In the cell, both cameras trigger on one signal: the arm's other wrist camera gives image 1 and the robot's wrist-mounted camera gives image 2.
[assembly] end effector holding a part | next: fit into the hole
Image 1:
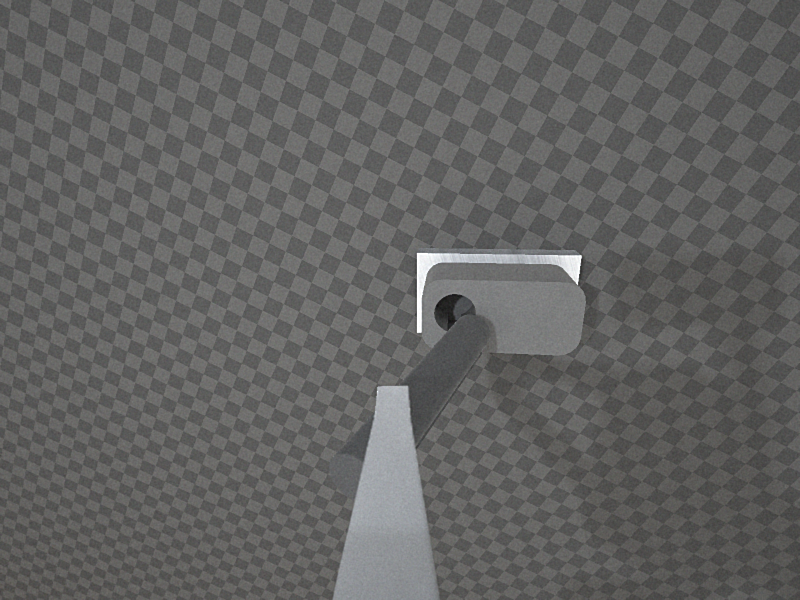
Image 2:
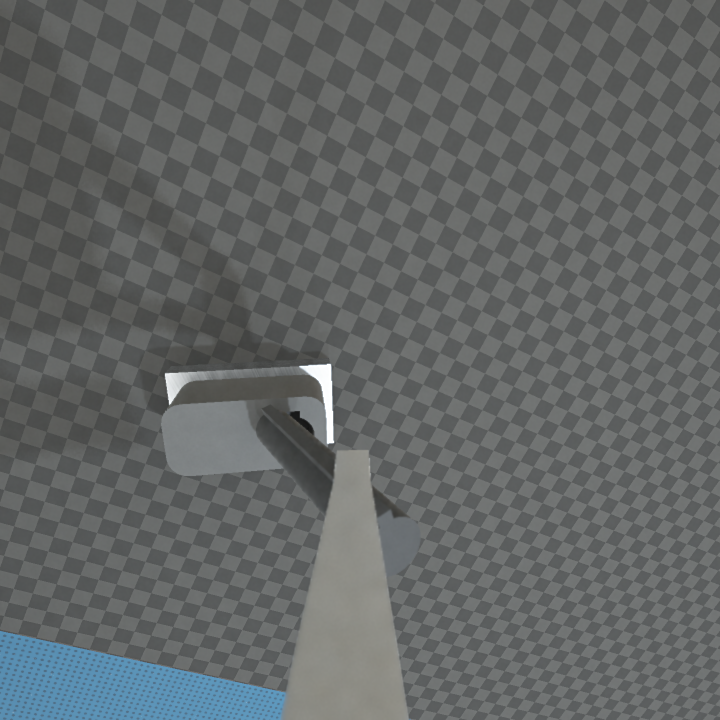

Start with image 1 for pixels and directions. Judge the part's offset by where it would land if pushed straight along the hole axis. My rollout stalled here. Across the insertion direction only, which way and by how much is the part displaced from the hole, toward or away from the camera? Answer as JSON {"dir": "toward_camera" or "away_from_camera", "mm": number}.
{"dir": "away_from_camera", "mm": 8}
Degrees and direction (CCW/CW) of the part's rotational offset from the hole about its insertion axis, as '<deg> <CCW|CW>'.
15.9 CCW
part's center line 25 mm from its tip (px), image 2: (293, 446)
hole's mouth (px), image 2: (293, 436)
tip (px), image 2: (274, 427)
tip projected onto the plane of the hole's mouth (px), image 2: (275, 423)
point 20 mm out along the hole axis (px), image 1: (455, 329)
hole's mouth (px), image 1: (455, 313)
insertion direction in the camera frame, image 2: [-0.14, -0.29, 0.95]
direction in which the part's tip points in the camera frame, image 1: [0.47, -0.36, 0.81]
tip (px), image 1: (472, 331)
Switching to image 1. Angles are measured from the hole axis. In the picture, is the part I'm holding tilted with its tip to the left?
No
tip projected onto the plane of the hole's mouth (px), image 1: (472, 327)
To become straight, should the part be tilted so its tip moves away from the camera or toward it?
It should be tilted so its tip moves away from the camera.
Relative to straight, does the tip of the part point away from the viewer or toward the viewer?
toward
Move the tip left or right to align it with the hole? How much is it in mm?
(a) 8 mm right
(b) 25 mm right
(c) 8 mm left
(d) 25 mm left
c
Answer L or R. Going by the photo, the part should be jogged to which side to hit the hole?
L
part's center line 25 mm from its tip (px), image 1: (453, 355)
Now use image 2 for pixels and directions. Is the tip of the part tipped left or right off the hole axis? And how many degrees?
left, 20.6 degrees
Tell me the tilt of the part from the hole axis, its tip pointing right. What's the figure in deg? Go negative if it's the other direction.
-20.6
